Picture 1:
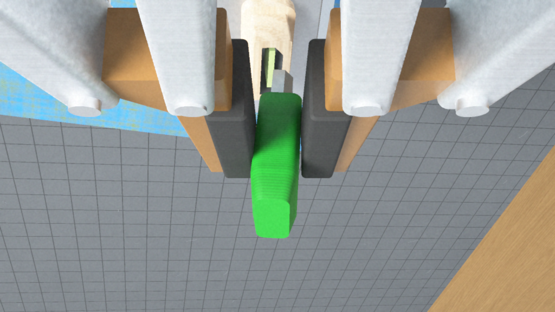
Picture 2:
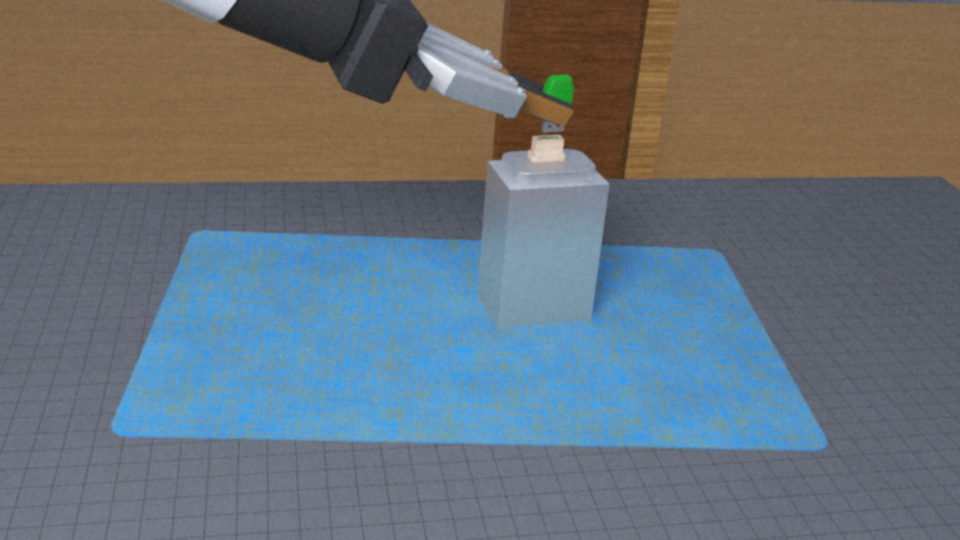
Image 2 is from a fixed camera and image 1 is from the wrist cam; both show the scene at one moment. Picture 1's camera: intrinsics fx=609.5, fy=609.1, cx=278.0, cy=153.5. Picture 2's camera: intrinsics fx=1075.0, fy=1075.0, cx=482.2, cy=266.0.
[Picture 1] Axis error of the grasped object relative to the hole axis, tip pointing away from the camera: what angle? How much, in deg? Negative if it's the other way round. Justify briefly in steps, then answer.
If it were straight, the grasped object would be seen about 44° from end-on
It's seen about 43° from end-on
Its tail end leans 44 - 43 = 1° closer to the camera, so its tip points farther from the camera
Answer: 1
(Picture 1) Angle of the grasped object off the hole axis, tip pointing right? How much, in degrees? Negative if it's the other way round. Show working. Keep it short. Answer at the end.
Tip at [283, 92]
30 mm back along its center line: [274, 194]
If it were straight, that would be at [299, 195]
The difference has a component of 24.5 px left
At about 4.98 px/mm, that's 24.5 / 4.98 = 4.9 mm
Its tail end leans asin(4.9 / 30) = 9° that way, so its tip points right
Answer: 9
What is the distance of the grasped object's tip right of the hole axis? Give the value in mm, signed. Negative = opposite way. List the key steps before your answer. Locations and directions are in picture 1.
Tip at [283, 92], hole at [271, 71]
Gap along the axis ≈ 4.0 mm
Pushed straight in, it lands at [281, 80]
Its miss has a component of 8.6 px right
Scale that way ≈ 4.25 px/mm
Offset = 8.6 / 4.25 = 2.0 mm
Answer: 2.0
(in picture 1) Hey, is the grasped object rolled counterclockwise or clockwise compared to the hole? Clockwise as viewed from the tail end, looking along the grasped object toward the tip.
Counterclockwise
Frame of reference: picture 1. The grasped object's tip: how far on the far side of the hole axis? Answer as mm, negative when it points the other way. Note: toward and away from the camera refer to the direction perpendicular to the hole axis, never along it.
3.2
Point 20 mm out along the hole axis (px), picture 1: [280, 135]
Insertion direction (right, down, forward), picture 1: [-0.10, -0.76, 0.64]
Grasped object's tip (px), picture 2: [551, 130]
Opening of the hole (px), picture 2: [548, 138]
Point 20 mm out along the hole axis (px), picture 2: [551, 107]
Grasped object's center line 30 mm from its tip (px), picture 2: [559, 87]
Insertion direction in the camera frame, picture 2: [-0.07, 0.89, 0.46]
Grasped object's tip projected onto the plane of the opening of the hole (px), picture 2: [551, 136]
